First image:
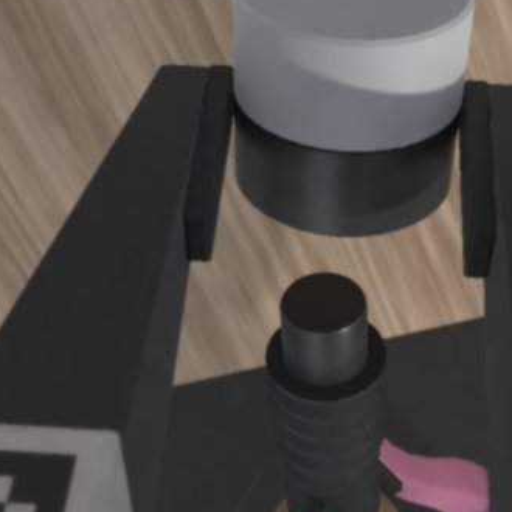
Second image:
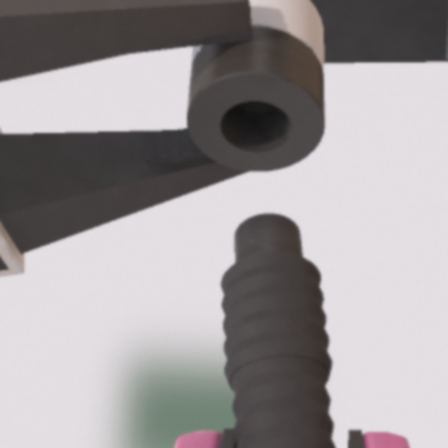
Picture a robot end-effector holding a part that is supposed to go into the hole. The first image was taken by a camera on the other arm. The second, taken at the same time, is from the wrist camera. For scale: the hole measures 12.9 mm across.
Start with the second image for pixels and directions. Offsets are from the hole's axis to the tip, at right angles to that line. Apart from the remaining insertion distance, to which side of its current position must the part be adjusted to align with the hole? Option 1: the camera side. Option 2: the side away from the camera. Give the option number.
1

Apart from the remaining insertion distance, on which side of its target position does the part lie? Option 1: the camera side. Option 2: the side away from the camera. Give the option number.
2

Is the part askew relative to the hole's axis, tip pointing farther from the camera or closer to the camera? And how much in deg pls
farther, 4 degrees

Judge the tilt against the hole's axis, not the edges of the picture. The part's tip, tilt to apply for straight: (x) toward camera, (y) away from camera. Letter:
x

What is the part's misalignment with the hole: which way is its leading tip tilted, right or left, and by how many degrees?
Left, 5 degrees

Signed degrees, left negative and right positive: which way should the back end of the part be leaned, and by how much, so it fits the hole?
-5°
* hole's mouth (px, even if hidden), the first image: (343, 172)
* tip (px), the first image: (323, 301)
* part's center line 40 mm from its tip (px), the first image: (332, 485)
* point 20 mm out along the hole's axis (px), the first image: (335, 302)
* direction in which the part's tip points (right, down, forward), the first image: [-0.03, -0.74, -0.67]
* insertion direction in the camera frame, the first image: [0.05, -0.79, -0.61]
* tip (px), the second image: (267, 234)
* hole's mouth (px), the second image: (256, 127)
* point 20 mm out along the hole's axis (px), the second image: (253, 218)
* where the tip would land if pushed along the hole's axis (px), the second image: (269, 133)
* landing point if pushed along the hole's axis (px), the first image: (330, 160)

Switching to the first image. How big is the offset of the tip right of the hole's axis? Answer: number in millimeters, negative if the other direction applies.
-2

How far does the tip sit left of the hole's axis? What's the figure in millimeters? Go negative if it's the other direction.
2
